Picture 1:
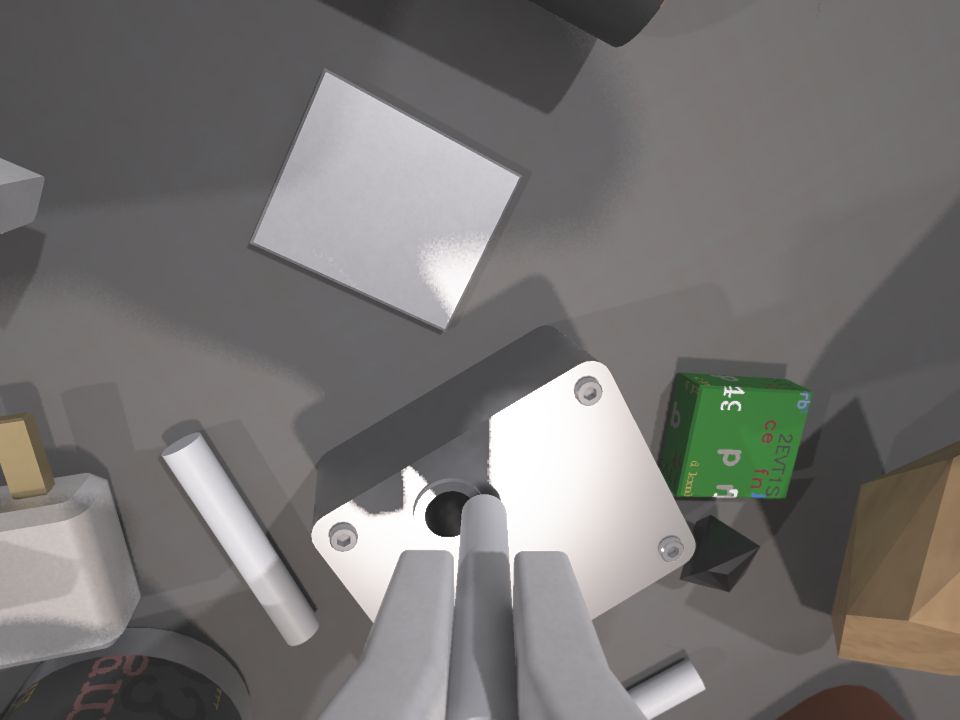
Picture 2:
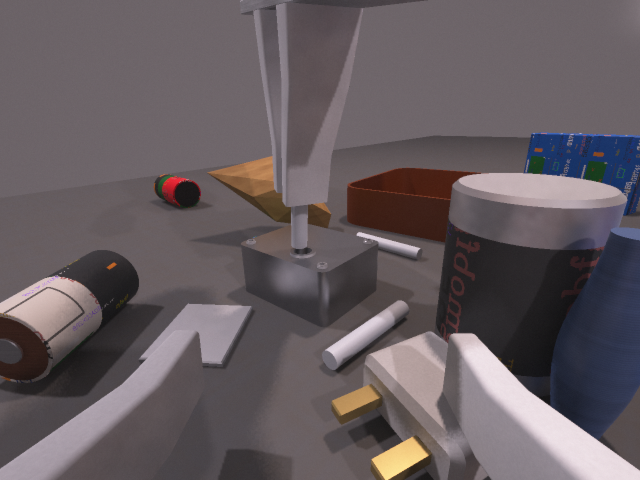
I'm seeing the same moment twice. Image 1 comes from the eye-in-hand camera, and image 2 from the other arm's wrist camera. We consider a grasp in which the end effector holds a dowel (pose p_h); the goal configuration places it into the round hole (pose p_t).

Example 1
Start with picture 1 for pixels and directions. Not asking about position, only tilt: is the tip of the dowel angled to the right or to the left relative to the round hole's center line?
right

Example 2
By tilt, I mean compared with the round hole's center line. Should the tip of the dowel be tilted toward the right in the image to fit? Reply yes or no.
no

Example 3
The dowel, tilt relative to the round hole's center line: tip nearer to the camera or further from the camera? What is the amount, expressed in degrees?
further, 4°

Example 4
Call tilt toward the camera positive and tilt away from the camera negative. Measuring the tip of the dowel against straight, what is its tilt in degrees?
-4°

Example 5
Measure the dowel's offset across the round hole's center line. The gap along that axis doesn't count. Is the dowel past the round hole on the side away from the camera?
Yes

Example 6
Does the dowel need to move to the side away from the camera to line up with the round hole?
No
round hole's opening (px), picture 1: (450, 514)
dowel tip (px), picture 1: (484, 514)
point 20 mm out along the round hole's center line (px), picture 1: (468, 575)
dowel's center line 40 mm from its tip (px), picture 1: (483, 661)
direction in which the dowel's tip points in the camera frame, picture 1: [0.01, -0.27, 0.96]
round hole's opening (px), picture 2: (302, 250)
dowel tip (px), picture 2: (299, 244)
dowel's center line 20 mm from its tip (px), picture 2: (299, 211)
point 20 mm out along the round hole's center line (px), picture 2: (301, 214)
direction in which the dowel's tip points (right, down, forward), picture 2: [-0.04, 0.85, 0.52]
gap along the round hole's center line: 1.0 mm
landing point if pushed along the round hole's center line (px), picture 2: (299, 246)
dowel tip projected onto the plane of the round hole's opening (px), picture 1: (483, 512)

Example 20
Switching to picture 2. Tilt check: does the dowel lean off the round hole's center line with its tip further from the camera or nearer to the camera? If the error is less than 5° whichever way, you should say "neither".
further

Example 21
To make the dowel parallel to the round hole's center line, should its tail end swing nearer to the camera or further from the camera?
further

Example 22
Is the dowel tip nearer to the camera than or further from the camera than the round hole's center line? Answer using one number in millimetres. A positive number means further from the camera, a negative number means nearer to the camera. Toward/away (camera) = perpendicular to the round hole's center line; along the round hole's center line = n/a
+6.1

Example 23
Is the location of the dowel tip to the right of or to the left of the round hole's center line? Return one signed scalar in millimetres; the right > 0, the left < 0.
-1.7

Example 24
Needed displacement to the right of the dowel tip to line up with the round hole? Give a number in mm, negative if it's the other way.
+1.7
